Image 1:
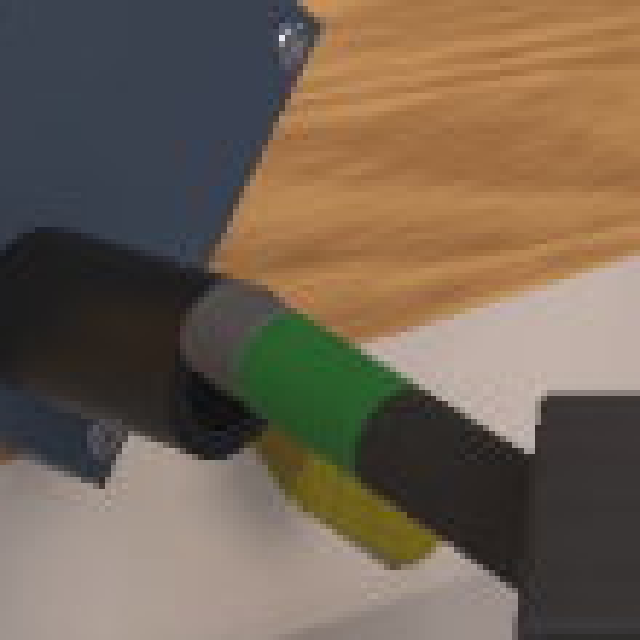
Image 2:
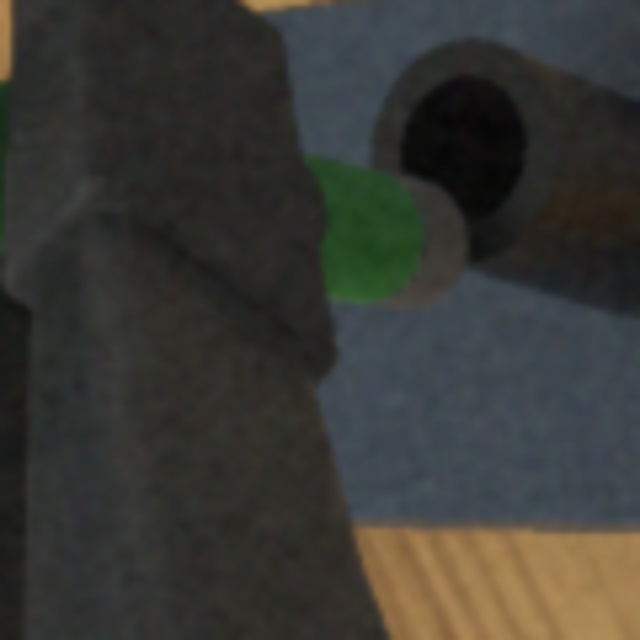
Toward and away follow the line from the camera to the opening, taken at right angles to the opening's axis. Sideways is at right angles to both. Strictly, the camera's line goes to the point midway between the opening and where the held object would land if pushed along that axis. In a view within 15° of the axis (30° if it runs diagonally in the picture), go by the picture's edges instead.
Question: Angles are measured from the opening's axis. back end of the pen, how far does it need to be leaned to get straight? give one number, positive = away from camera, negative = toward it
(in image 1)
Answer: +7°
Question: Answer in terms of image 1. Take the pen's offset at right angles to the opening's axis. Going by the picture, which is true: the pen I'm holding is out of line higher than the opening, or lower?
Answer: higher
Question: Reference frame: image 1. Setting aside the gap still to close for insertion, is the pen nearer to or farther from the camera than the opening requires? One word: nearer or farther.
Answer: nearer
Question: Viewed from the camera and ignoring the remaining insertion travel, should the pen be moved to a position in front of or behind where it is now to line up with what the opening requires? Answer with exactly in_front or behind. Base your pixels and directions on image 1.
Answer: behind
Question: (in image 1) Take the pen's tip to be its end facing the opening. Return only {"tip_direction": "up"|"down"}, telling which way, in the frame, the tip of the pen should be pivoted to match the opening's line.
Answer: {"tip_direction": "down"}
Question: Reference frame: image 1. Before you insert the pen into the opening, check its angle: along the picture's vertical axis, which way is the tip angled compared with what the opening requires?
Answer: Up
